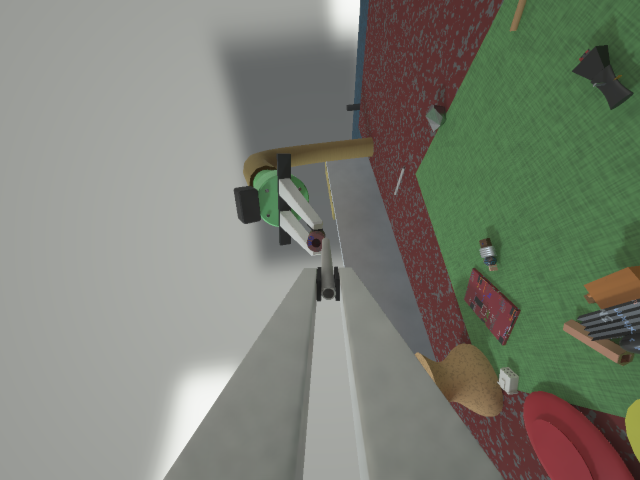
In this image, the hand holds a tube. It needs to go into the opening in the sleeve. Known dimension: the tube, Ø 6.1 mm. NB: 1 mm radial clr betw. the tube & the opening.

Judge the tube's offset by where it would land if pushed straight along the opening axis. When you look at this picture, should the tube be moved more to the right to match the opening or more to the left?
left
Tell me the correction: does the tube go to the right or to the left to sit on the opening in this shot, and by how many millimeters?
To the left, 8 millimeters
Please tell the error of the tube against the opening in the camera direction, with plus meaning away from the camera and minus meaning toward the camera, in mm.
-9 mm
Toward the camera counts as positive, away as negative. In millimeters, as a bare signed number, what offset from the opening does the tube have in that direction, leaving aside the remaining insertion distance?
9
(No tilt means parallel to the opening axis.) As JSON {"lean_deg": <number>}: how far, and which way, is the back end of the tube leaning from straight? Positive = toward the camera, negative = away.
{"lean_deg": 2}
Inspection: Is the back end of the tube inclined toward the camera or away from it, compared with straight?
The back end is inclined 2° toward the camera.
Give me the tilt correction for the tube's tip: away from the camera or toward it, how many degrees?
Toward the camera, 2°
